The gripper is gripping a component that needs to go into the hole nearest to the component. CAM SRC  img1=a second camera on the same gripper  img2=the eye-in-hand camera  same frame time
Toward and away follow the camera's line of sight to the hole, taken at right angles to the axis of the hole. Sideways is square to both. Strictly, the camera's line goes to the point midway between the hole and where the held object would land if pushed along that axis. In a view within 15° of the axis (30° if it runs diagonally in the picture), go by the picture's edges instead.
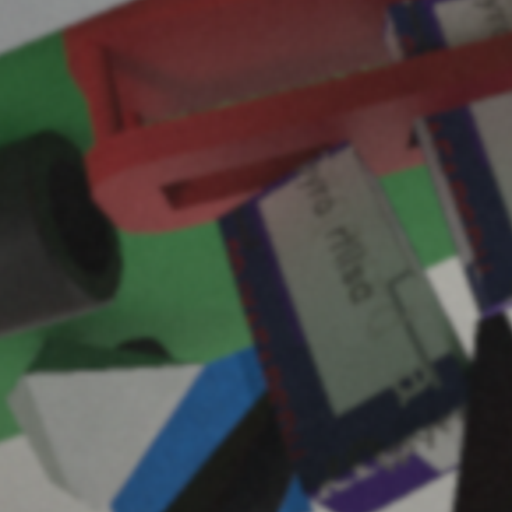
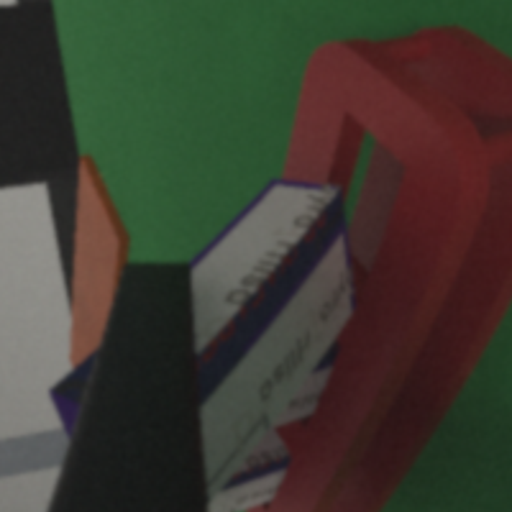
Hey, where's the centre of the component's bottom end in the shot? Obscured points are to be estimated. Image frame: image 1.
(298, 199)
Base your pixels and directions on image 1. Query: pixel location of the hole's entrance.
(251, 177)
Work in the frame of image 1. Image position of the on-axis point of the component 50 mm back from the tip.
(398, 440)
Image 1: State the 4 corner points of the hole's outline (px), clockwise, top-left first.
(157, 186), (337, 140), (336, 169), (173, 211)
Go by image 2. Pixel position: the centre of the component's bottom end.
(317, 243)
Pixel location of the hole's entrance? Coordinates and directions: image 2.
(353, 208)
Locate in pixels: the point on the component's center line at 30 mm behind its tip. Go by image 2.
(222, 357)
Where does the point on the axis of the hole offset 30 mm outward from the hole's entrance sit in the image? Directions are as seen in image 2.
(191, 248)
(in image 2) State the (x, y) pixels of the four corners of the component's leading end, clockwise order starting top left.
(277, 179), (340, 186), (354, 303), (296, 291)
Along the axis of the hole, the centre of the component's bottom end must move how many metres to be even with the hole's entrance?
0.006 m
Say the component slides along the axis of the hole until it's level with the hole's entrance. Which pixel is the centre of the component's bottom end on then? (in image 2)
(343, 235)
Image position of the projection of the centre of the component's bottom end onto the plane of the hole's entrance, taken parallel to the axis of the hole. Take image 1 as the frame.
(289, 168)
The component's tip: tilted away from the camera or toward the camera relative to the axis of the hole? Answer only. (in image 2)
away
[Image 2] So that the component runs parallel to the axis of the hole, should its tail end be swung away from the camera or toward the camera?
away
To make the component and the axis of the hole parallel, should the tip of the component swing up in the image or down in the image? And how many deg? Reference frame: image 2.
down, 25 degrees
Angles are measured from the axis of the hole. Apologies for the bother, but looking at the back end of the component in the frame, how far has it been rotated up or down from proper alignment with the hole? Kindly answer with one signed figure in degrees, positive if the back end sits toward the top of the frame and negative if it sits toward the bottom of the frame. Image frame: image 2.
-25°
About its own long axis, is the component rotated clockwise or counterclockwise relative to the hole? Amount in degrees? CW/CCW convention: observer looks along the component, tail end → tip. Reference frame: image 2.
counterclockwise, 20 degrees
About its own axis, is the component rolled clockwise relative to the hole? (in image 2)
no
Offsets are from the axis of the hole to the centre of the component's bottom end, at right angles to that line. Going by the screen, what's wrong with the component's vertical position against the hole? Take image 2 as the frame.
It's low
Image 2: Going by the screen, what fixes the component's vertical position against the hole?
Bring it higher
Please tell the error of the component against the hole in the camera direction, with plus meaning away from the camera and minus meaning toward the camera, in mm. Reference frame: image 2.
+5 mm
